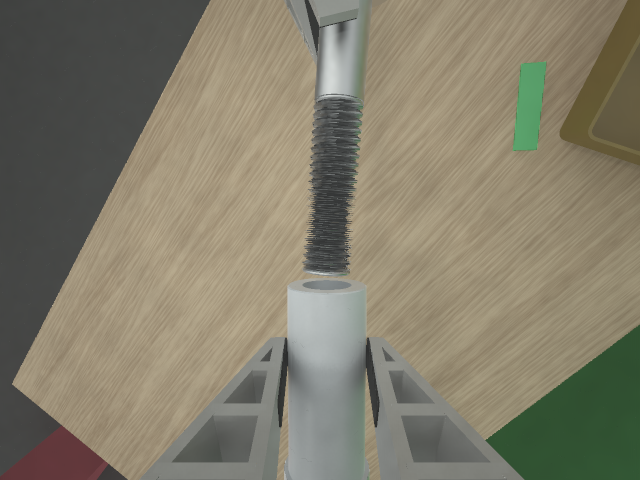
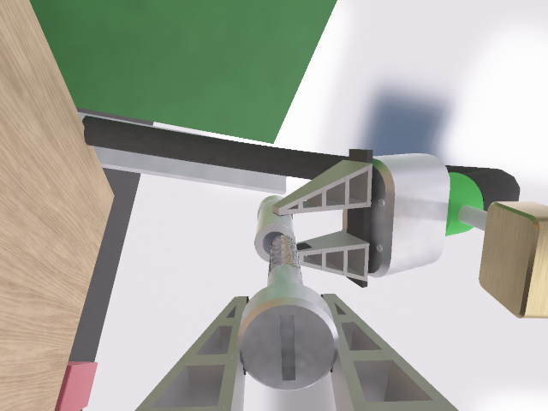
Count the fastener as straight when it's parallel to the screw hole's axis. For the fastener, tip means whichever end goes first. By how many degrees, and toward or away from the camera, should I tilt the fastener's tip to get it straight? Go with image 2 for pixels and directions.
4 degrees, toward the camera.
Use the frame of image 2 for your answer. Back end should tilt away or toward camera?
away
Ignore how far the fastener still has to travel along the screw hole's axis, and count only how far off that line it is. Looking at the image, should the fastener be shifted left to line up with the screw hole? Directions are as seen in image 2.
Yes
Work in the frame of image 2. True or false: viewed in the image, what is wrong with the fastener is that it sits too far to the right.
True
